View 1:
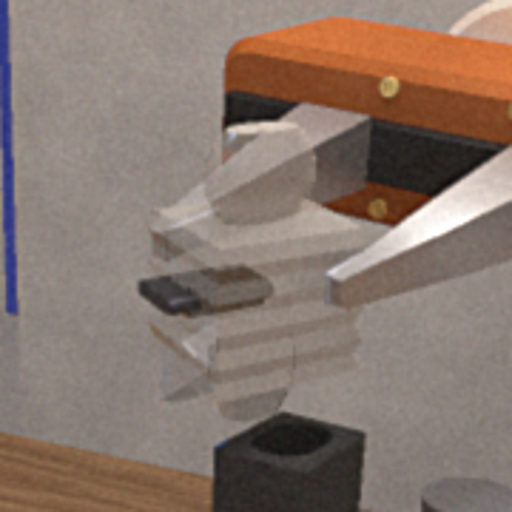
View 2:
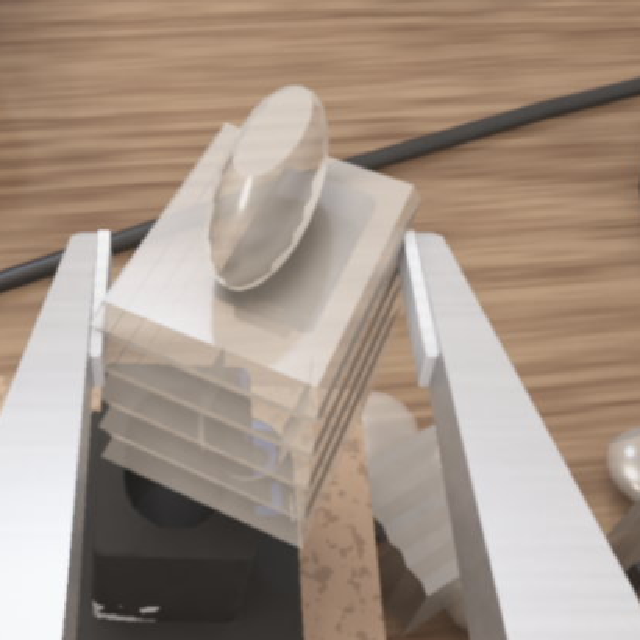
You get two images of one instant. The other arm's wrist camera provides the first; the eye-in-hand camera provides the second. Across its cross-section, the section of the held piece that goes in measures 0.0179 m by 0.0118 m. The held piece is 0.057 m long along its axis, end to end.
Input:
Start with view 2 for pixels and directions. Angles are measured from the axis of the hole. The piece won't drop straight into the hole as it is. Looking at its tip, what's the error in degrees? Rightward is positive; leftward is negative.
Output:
+5°

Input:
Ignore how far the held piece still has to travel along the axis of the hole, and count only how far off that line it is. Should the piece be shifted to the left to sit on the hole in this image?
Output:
Yes

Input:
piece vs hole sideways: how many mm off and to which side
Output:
10 mm, right

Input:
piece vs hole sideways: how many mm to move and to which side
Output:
10 mm, left

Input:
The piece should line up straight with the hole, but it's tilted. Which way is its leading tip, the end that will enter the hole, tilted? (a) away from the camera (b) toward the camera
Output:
b

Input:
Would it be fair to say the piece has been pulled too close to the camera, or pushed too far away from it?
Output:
pushed

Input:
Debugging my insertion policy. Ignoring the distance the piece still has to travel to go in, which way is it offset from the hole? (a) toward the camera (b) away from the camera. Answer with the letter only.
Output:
b

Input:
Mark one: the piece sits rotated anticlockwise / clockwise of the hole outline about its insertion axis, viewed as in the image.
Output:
clockwise

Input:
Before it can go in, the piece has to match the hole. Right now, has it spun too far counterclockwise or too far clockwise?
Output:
clockwise

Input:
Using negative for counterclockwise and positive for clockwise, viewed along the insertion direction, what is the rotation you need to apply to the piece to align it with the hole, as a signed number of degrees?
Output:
-26°

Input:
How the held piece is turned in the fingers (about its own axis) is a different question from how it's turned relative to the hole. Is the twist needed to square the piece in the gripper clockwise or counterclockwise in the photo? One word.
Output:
counterclockwise

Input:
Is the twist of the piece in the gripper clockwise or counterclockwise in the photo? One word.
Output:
clockwise

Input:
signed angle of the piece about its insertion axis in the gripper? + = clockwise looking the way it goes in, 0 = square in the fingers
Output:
+26°
